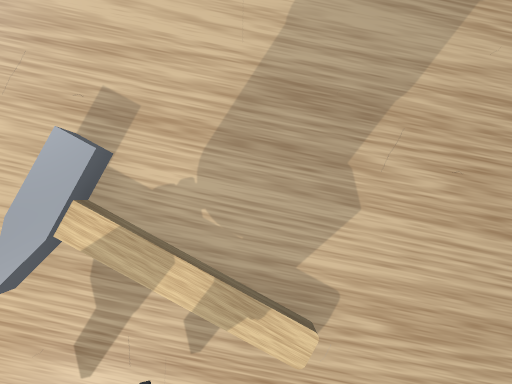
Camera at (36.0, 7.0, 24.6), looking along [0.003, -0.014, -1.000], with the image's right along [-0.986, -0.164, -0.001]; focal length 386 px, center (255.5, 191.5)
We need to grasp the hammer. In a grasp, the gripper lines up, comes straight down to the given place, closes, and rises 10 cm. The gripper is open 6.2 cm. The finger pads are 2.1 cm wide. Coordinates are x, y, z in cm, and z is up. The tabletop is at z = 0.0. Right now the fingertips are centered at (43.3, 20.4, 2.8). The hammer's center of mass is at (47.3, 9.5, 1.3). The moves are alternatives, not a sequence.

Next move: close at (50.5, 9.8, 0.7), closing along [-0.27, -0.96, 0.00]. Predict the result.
A finger hits the hammer on the way in.

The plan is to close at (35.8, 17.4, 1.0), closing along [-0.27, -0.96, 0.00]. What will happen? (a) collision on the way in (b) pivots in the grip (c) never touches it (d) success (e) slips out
a

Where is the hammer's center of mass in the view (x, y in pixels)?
(65, 209)
